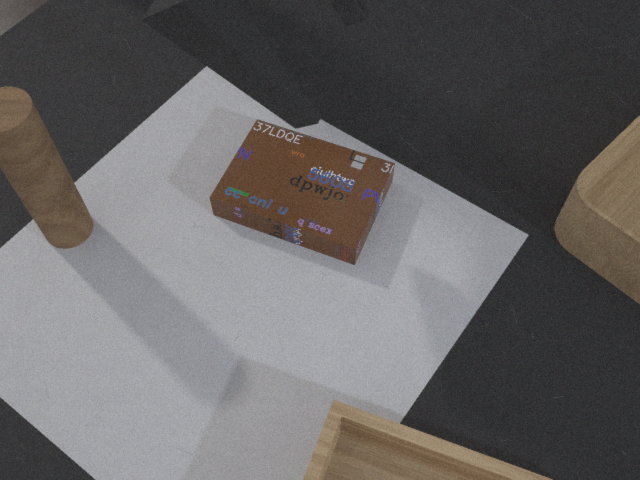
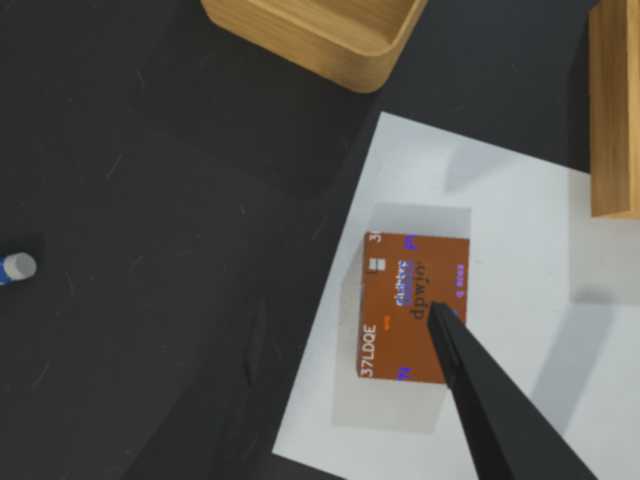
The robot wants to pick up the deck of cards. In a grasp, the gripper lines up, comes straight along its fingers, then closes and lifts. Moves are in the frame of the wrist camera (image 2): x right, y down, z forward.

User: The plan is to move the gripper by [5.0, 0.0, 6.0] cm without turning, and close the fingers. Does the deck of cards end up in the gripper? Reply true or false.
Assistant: true
